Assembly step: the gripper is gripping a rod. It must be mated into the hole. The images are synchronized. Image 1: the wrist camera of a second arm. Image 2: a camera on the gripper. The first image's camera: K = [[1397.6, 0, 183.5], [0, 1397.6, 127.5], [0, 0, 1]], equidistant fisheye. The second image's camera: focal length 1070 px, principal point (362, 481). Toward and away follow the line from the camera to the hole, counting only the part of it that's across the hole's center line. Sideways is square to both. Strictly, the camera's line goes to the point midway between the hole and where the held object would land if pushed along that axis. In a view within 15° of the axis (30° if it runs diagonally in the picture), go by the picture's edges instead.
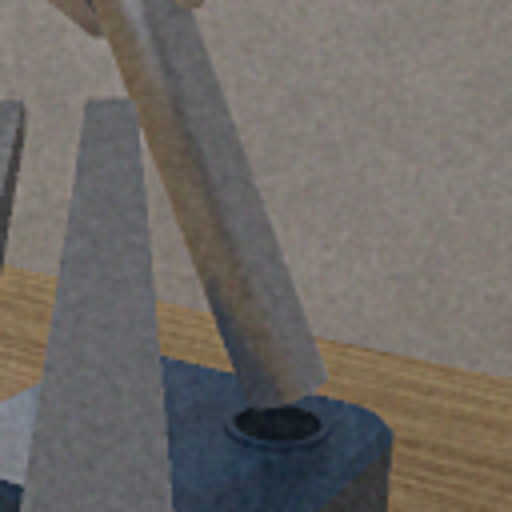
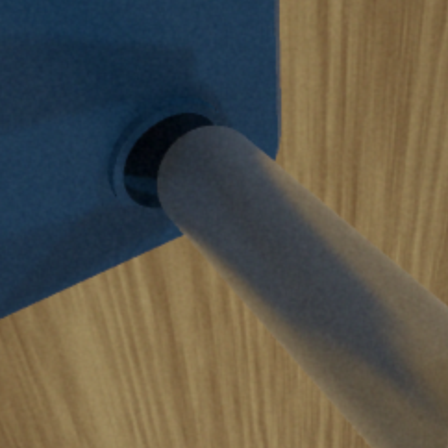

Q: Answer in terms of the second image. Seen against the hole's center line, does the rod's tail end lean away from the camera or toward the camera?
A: Toward
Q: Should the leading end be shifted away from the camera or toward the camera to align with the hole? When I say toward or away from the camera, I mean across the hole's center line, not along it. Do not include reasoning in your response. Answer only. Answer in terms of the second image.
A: Toward
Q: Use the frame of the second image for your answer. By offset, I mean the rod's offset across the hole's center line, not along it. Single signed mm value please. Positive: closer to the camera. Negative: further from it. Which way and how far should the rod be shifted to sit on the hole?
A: 1.3
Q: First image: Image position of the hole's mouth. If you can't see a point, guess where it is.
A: (277, 423)
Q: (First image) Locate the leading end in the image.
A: (287, 388)
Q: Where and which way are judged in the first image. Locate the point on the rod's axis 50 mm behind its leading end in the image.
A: (185, 118)
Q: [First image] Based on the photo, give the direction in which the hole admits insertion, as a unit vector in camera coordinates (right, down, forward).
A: [-0.02, 0.97, 0.22]
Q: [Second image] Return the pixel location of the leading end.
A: (210, 181)
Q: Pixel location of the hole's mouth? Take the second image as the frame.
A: (173, 162)
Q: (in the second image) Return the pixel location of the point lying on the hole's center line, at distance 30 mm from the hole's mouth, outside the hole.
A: (295, 306)
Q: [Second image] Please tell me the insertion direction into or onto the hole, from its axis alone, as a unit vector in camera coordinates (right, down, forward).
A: [-0.58, -0.71, 0.39]
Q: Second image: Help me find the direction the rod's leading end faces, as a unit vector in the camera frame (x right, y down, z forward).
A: [-0.45, -0.54, 0.71]
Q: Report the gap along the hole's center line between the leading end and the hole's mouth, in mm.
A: 5.6 mm
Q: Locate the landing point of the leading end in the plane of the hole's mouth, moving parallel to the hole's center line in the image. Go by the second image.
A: (189, 156)
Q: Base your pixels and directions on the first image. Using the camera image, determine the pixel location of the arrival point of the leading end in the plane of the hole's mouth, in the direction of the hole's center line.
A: (285, 418)
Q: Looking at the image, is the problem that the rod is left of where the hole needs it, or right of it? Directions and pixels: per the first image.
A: It's right of it.
